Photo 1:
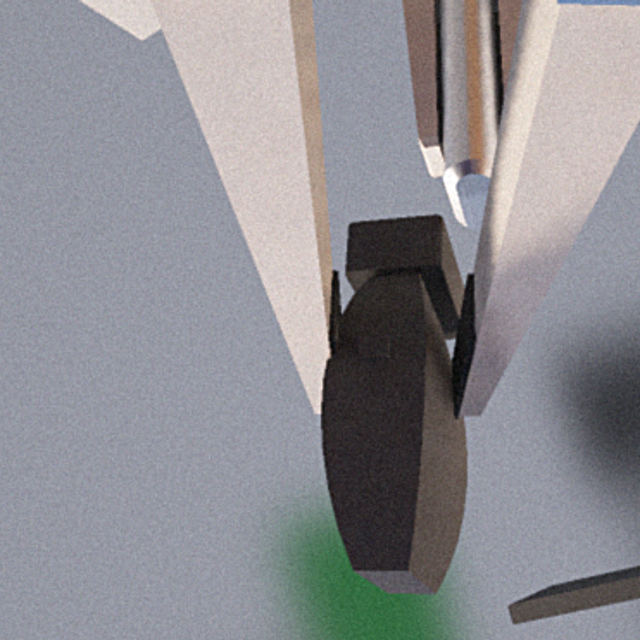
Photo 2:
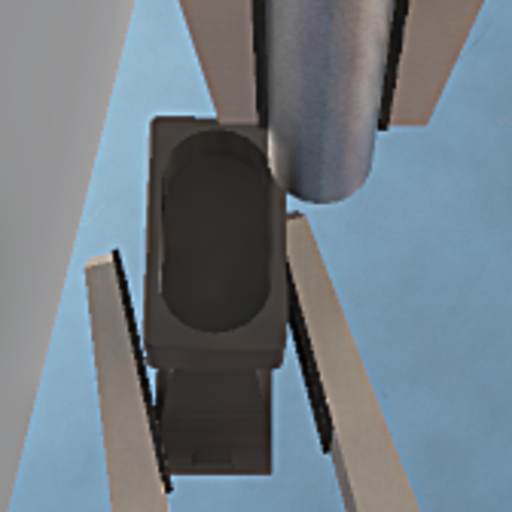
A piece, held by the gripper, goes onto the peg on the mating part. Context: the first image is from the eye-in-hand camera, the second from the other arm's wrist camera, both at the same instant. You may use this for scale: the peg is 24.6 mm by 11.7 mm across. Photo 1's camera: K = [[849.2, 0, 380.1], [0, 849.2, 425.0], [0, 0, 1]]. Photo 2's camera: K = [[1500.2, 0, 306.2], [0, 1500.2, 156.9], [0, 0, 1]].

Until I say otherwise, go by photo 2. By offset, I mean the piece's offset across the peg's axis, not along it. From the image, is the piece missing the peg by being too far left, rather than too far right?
Yes
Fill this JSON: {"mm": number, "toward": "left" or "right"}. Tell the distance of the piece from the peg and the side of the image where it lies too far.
{"mm": 12.9, "toward": "left"}
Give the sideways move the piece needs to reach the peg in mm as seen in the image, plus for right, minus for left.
+12.9 mm
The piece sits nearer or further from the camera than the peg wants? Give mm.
Nearer, 8.1 mm.
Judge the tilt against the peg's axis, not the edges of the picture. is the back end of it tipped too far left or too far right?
left
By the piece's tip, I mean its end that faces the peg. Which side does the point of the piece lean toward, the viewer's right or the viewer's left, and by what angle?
The viewer's right, 3°
